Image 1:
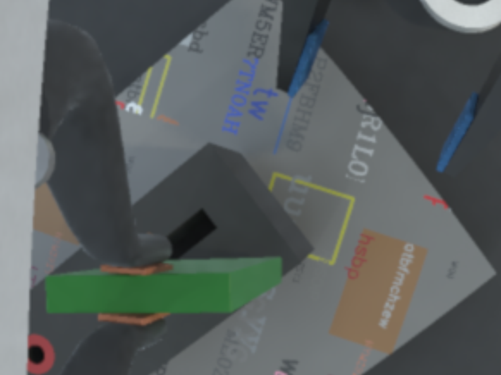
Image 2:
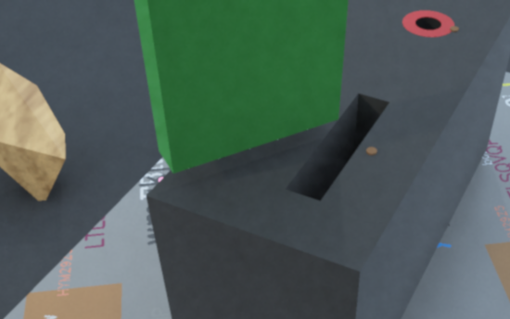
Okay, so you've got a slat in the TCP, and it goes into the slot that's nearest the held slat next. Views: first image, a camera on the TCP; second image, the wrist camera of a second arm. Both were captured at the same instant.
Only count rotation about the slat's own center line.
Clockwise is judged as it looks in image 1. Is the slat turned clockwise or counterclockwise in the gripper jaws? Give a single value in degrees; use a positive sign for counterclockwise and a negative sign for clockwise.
5
